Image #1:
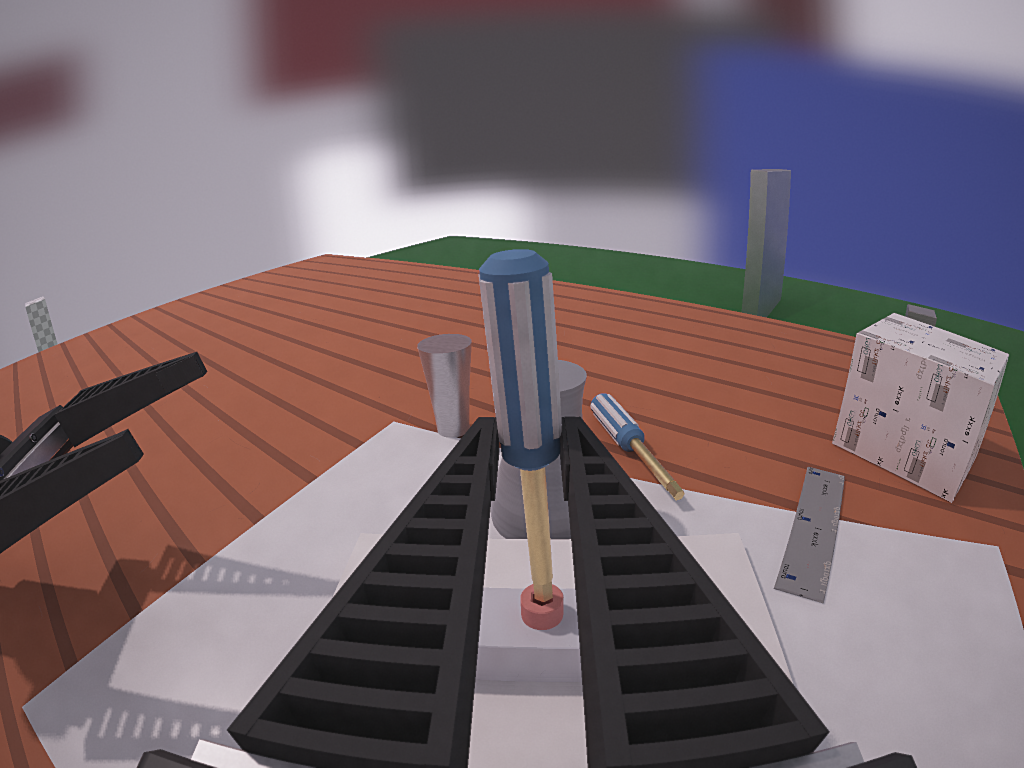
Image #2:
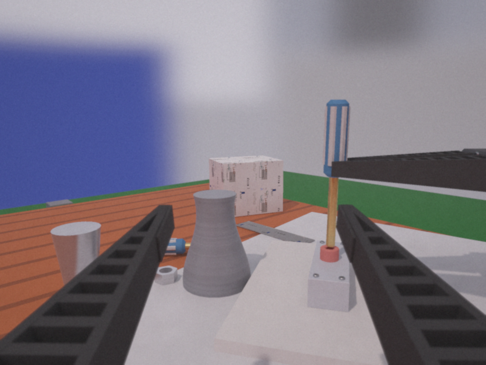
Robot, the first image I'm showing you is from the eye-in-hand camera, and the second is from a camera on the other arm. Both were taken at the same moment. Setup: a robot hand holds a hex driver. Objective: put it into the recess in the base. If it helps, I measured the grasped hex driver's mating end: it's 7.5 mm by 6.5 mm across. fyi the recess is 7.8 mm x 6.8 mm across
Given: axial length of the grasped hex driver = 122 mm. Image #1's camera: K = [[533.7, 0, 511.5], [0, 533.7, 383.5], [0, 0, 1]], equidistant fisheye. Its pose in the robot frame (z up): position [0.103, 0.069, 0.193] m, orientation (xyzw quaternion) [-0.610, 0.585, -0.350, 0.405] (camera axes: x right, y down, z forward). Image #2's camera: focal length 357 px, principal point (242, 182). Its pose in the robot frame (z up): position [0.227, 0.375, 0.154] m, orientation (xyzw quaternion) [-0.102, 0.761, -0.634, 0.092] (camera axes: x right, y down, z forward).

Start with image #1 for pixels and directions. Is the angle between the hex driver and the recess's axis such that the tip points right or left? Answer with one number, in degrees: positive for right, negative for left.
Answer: +3
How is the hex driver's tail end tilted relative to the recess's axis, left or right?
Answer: left
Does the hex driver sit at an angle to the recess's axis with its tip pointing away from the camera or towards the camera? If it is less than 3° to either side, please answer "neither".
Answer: neither
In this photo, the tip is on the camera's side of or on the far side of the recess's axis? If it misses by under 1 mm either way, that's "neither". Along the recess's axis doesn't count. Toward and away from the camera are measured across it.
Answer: neither
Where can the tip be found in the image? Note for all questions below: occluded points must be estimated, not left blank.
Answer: (543, 595)
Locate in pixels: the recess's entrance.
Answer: (541, 597)
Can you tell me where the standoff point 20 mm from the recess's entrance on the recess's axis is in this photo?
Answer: (541, 558)
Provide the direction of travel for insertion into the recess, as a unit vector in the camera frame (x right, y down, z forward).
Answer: [0.05, 0.90, 0.43]
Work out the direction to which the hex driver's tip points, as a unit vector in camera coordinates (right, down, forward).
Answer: [0.09, 0.89, 0.44]
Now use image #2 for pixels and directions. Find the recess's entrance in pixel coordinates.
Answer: (329, 247)
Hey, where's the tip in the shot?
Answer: (330, 245)
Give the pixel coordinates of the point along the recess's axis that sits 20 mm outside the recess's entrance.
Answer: (330, 225)
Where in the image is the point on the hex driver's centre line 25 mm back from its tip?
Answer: (331, 218)
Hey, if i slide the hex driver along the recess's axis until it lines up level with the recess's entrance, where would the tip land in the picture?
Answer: (330, 247)
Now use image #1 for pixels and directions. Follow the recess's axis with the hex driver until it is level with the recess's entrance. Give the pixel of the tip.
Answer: (543, 598)
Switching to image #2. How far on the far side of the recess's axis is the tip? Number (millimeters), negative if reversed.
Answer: +0.7
